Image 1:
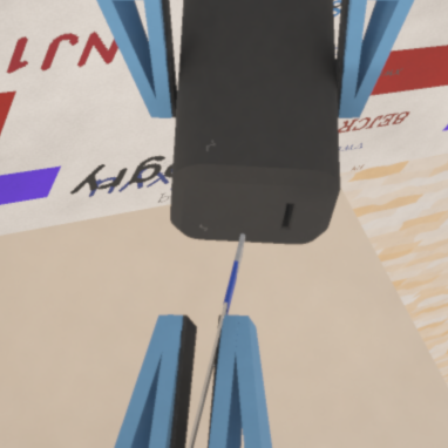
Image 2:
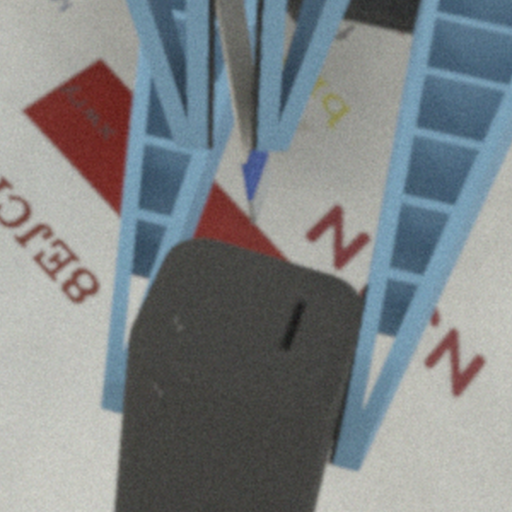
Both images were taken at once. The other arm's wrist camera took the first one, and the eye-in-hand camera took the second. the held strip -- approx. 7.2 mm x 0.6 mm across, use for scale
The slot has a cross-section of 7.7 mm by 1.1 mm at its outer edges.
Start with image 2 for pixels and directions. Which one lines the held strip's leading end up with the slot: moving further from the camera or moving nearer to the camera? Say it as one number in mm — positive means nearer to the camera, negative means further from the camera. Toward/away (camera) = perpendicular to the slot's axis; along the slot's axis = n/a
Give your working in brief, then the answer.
Image 2: leading end at [261, 201], slot at [293, 324]
Image 1: leading end at [241, 244], slot at [288, 216]
Let g be the gap along the axis, d the offset away from image 2's camera, and s the offset to the right in image 2
s ≈ -6.2 mm
In image 2 it looks 13.3 mm out along the axis: 0.65 g + 0.76 d + 0.02 s = 13.3
In image 1 it looks 3.8 mm out along the axis: 0.88 g - 0.48 d - 0.01 s = 3.8
Solving: g = 9.5 mm, d = 9.6 mm
Answer: 9.6
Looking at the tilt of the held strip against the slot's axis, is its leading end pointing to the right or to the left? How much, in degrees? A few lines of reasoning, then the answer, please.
Leading end at [261, 201]
30 mm back along its center line: [230, 5]
If it were straight, that would be at [294, 0]
The difference has a component of 61.9 px to the left
At about 9.61 px/mm, that's 61.9 / 9.61 = 6.4 mm
Its rear end leans asin(6.4 / 30) = 12° that way, so its leading end points to the right
Answer: Right, 12 degrees
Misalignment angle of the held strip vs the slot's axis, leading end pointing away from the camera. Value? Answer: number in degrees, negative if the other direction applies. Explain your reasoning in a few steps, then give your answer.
If it were straight, the held strip would be seen about 45° from end-on
It's seen about 43° from end-on
Its rear end leans 45 - 43 = 2° nearer to the camera, so its leading end points further from the camera
Answer: 2
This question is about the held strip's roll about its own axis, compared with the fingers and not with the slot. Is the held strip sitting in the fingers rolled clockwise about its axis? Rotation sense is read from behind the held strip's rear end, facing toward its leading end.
Yes
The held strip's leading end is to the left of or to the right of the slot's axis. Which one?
Left
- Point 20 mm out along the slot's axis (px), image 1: [288, 342]
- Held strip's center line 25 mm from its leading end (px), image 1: [197, 421]
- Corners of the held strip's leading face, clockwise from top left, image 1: [240, 233], [245, 234], [242, 254], [238, 253]
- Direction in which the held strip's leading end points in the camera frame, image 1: [0.22, -0.84, 0.49]
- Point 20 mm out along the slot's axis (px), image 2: [317, 205]
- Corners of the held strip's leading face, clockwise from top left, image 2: [267, 178], [272, 179], [256, 224], [251, 223]
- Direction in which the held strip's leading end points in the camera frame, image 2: [0.12, 0.72, 0.69]
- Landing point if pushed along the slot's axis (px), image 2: [253, 255]
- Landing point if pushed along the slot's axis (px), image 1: [243, 185]
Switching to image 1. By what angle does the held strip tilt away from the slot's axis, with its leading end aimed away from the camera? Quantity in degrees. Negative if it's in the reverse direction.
-4
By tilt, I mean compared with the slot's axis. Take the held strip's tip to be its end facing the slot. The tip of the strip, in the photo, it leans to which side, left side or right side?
right
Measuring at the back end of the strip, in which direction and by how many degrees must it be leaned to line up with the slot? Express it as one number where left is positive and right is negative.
-12°
